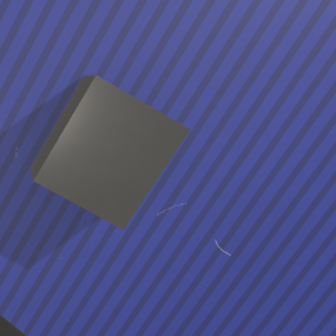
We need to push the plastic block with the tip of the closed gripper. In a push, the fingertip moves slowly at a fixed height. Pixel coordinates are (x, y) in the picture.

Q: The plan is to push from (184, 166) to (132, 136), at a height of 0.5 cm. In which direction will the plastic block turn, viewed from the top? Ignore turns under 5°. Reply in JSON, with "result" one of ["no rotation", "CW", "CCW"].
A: {"result": "CCW"}
